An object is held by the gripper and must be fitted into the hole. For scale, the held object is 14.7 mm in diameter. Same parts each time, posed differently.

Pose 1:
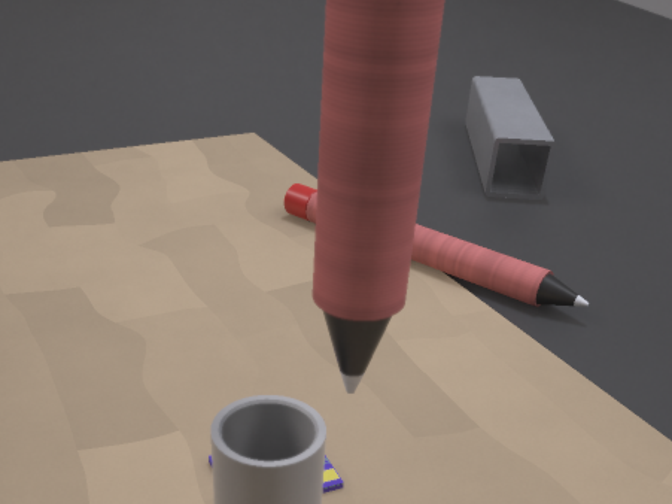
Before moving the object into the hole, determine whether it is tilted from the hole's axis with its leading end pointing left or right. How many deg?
0 degrees

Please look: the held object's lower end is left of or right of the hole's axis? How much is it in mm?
13.9 mm right

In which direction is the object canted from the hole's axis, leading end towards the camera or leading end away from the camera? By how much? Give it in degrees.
0 degrees

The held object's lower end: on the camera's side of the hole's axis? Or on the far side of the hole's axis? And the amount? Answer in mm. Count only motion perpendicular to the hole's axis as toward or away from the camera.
1.3 mm to the far side

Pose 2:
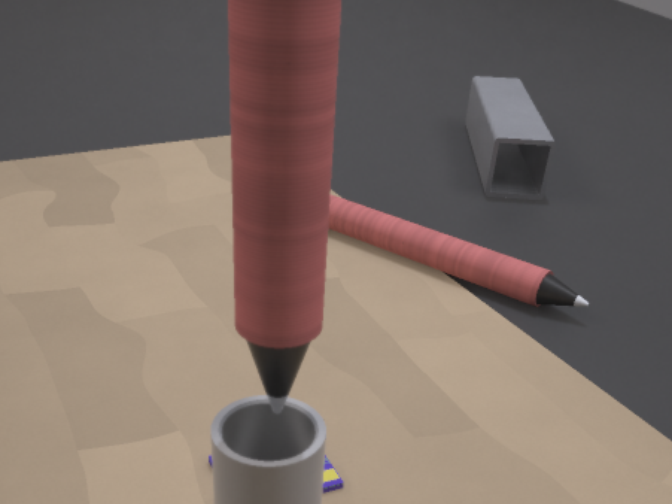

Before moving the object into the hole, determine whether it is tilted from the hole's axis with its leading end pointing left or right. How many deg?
0 degrees

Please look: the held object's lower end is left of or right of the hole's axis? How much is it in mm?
1.5 mm right

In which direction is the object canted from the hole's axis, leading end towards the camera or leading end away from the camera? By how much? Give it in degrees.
0 degrees

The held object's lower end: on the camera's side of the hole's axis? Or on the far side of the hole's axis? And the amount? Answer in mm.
4.9 mm to the far side

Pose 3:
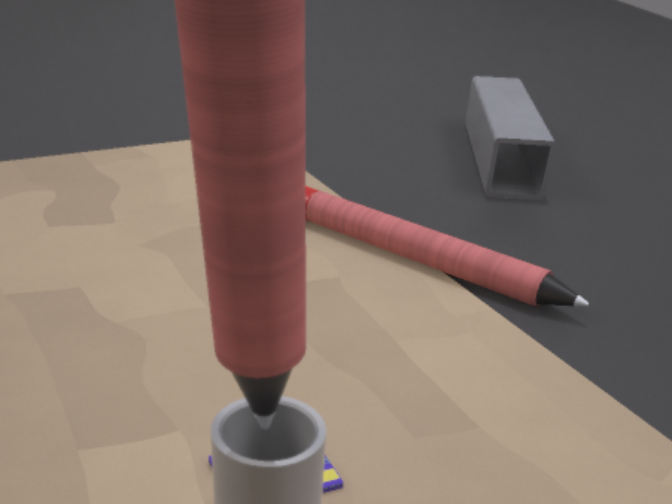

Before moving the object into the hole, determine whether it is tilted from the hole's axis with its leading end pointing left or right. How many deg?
3 degrees right

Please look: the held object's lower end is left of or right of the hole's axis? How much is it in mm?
0.6 mm left

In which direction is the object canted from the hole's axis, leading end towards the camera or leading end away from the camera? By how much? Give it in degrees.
8 degrees away

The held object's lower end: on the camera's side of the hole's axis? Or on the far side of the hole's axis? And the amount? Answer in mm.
0.4 mm to the far side

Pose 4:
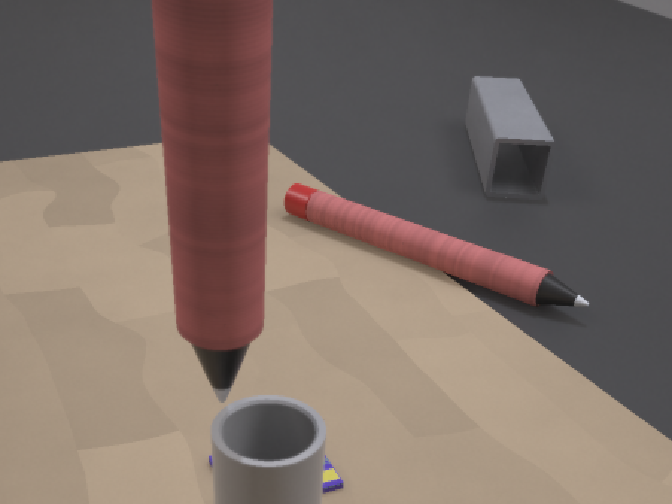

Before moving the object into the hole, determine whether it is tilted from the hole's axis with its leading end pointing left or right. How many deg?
1 degree left

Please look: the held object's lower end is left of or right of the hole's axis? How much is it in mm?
8.3 mm left

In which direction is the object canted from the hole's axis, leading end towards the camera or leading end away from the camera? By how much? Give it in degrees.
8 degrees away

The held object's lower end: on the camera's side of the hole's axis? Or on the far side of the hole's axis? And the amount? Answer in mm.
8.5 mm to the far side

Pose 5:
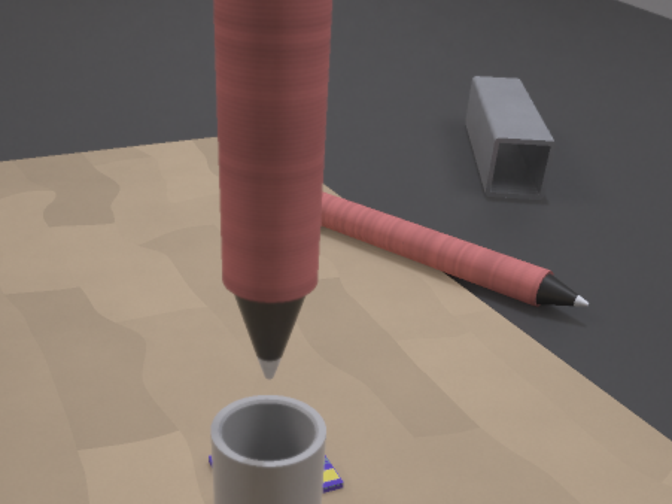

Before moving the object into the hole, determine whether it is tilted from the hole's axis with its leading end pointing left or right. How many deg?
0 degrees

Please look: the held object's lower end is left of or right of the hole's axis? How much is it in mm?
0.0 mm

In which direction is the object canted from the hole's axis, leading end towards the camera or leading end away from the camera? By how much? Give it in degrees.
0 degrees

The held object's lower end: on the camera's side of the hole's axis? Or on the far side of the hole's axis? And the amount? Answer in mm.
0.0 mm

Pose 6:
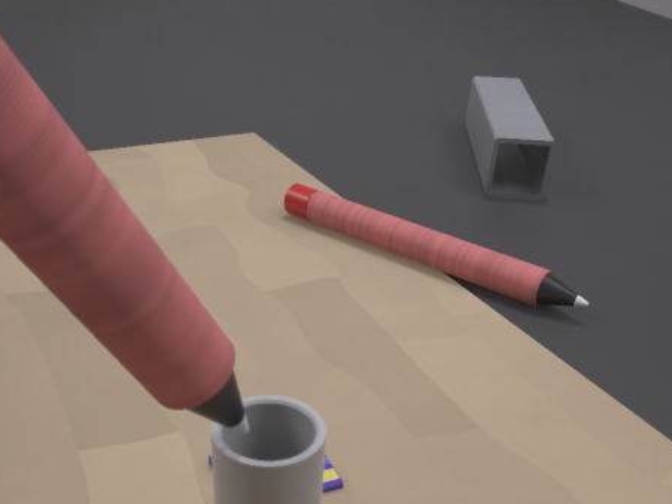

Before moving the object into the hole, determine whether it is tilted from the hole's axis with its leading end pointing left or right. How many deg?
25 degrees right

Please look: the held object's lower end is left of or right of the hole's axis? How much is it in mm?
4.1 mm left

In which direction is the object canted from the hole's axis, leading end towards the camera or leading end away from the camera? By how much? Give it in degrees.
17 degrees away

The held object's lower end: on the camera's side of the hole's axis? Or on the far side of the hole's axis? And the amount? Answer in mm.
2.4 mm to the camera's side

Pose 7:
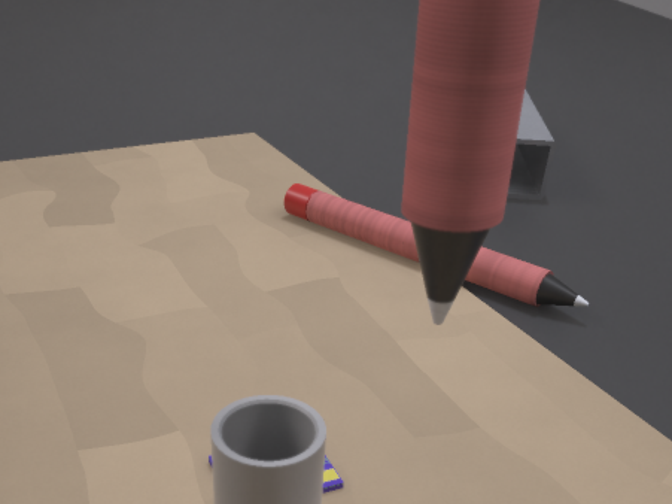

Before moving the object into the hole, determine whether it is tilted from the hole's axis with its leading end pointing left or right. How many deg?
2 degrees right

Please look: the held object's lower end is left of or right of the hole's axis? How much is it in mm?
26.7 mm right

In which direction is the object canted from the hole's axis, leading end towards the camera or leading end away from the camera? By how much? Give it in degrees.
1 degree towards

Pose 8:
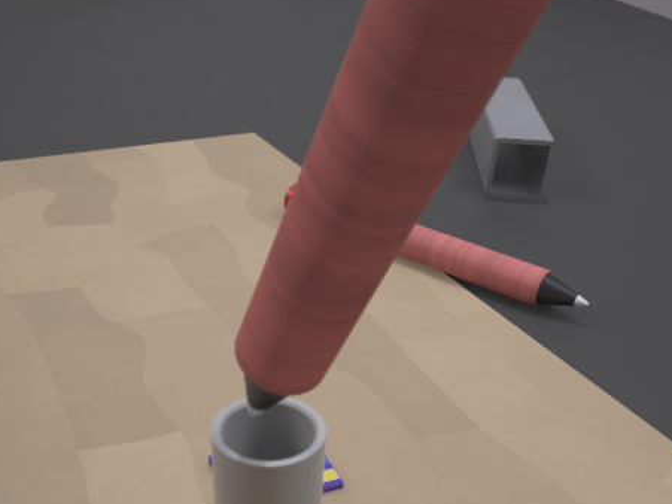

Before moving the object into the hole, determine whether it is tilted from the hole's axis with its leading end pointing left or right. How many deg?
14 degrees left

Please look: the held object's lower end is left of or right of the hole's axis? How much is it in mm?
2.8 mm left

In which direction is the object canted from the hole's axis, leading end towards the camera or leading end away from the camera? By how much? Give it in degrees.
23 degrees away

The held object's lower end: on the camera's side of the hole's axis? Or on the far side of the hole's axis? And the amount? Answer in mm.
1.6 mm to the camera's side
